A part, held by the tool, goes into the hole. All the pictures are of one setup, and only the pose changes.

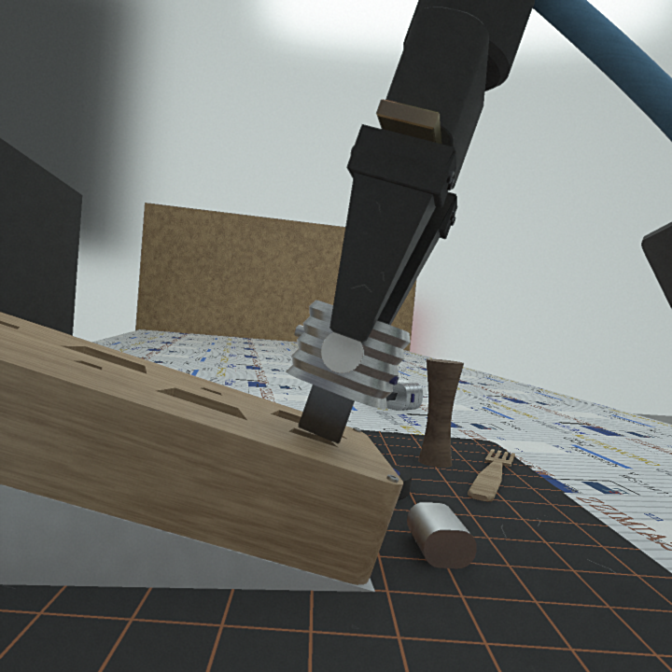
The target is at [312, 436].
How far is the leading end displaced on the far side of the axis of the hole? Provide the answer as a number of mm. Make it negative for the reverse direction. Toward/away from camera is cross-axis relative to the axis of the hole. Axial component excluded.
-2.6
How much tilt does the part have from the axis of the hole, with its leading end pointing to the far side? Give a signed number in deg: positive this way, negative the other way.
0.6
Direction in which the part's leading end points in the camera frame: [-0.34, 0.94, 0.02]

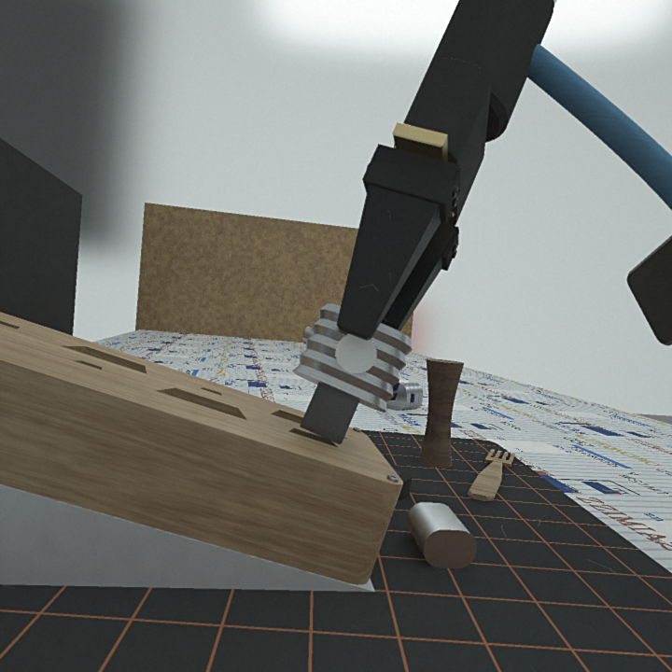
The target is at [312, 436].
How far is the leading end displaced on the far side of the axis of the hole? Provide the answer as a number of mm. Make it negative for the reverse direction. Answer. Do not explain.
0.7
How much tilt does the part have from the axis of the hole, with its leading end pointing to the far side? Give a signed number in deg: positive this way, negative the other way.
-10.0
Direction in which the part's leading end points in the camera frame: [-0.40, 0.90, -0.16]

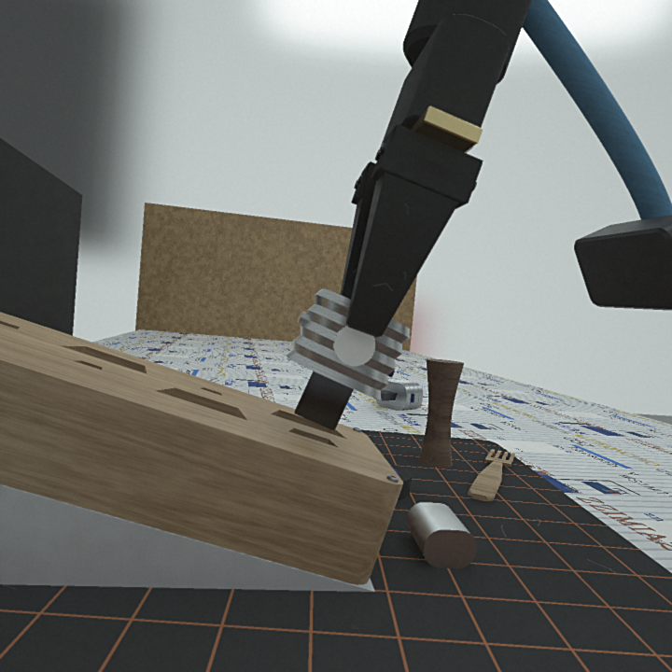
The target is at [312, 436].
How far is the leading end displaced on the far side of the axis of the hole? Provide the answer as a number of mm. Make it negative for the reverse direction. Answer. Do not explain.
2.0
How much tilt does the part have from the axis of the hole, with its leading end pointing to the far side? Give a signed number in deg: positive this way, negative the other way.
-0.8
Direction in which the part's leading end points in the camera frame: [-0.42, 0.91, 0.00]

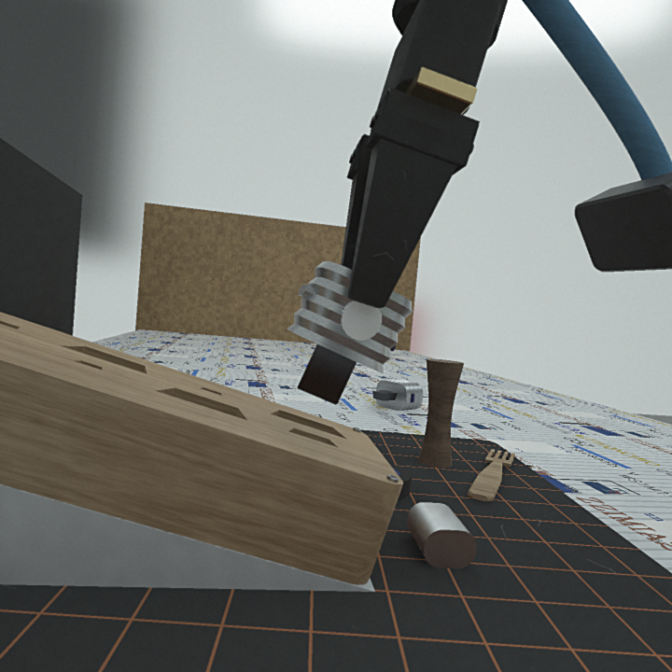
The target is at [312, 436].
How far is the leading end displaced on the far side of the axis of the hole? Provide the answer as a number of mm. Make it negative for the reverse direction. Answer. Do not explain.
-0.7
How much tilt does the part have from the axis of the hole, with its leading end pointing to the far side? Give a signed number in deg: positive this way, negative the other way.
-1.3
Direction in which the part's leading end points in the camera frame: [-0.42, 0.91, -0.01]

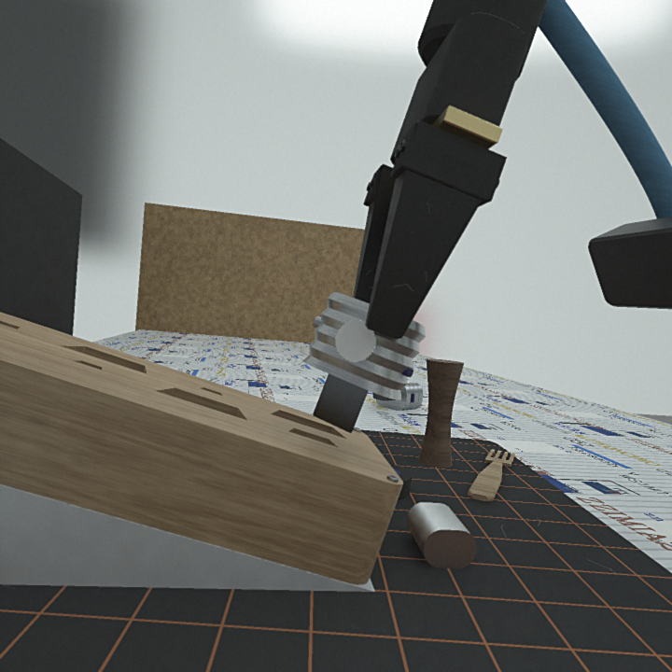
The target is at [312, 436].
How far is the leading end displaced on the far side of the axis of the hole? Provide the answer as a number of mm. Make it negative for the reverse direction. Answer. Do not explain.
1.8
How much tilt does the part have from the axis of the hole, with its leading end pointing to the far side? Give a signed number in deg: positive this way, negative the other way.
0.4
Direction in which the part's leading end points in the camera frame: [-0.36, 0.93, 0.02]

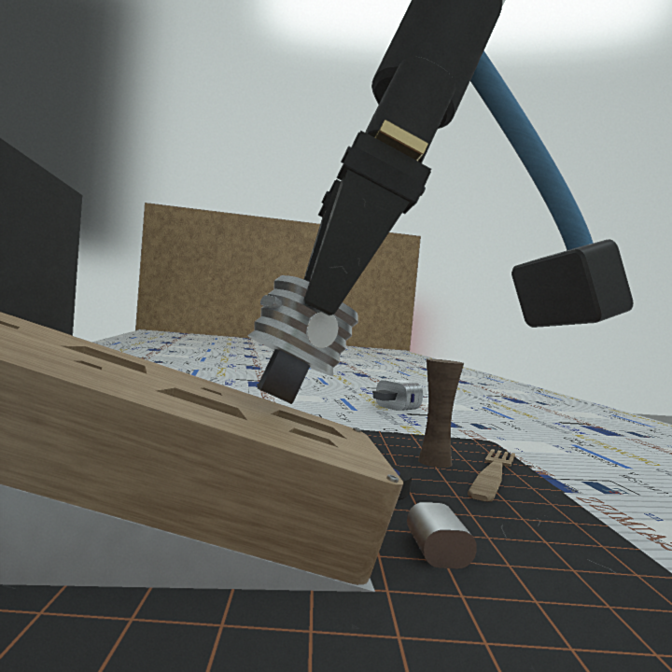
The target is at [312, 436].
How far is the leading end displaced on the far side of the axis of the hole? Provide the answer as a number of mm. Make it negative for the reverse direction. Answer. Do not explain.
24.0
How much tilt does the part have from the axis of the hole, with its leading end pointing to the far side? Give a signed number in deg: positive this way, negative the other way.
-8.4
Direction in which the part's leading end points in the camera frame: [-0.41, 0.90, -0.14]

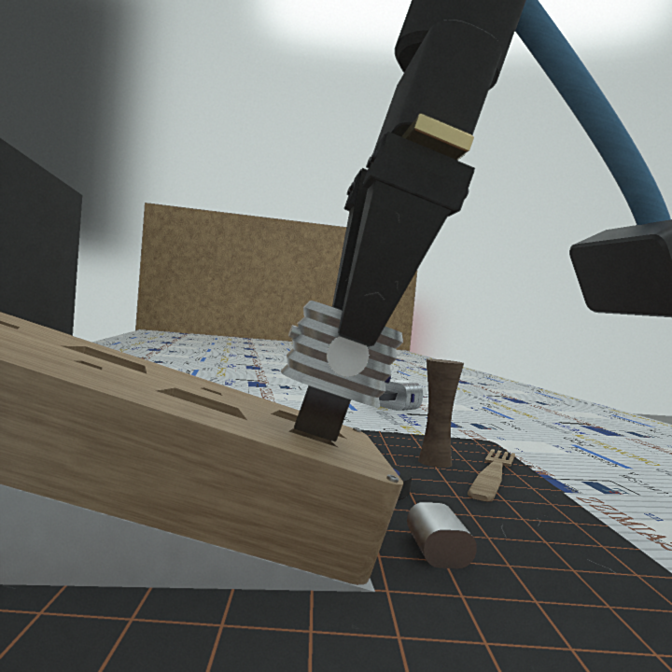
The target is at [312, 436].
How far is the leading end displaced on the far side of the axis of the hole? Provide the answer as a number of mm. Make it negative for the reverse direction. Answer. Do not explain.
0.0
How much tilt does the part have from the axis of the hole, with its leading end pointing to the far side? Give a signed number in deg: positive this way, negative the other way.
0.0
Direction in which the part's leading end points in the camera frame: [-0.33, 0.94, 0.01]
